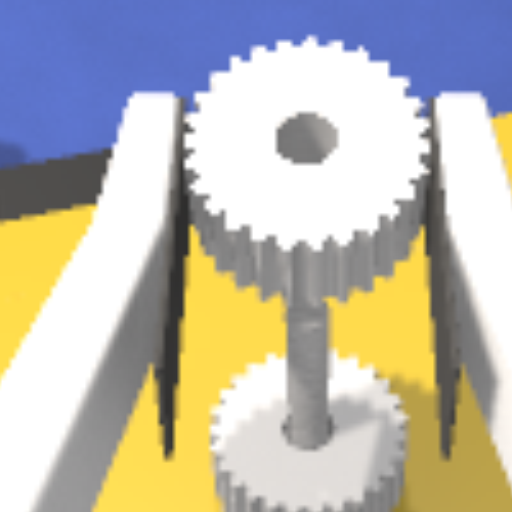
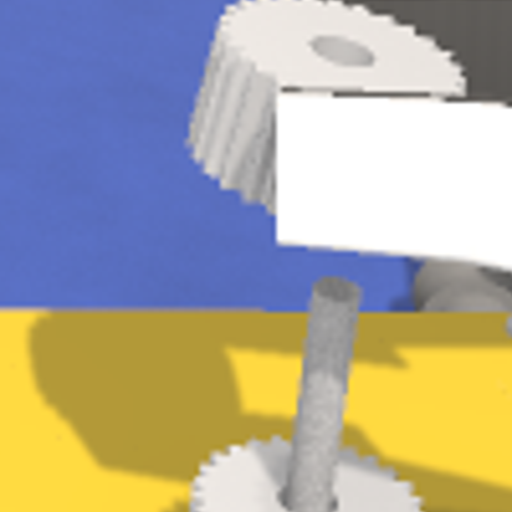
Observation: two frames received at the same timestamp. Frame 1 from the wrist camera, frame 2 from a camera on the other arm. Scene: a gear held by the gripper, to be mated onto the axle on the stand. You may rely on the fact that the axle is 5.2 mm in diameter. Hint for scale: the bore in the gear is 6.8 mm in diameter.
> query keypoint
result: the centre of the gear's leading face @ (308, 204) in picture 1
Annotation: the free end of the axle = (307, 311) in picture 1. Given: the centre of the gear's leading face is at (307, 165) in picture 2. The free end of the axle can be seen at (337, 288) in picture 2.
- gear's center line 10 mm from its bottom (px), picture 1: (306, 157)
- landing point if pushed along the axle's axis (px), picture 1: (308, 278)

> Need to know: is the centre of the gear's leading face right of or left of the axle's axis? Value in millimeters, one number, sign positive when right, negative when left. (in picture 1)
0

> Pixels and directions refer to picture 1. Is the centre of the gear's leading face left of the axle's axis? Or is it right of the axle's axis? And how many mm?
0 mm
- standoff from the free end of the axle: 14 mm
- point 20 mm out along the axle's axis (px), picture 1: (306, 205)
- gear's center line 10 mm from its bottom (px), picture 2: (333, 82)
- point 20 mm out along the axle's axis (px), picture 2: (360, 122)

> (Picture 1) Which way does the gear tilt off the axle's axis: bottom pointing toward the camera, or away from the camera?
away

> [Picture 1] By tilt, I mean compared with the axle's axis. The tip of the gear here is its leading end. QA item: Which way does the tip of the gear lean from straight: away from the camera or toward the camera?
The tip leans 8.7° away from the camera.

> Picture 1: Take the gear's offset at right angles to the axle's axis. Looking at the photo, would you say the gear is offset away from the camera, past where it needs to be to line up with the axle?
Yes

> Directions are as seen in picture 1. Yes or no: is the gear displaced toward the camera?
No
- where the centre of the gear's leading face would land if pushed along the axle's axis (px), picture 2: (292, 281)

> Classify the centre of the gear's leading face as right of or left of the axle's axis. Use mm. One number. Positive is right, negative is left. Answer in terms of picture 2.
-5

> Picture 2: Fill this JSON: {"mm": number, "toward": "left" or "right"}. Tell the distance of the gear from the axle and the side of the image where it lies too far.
{"mm": 5, "toward": "left"}
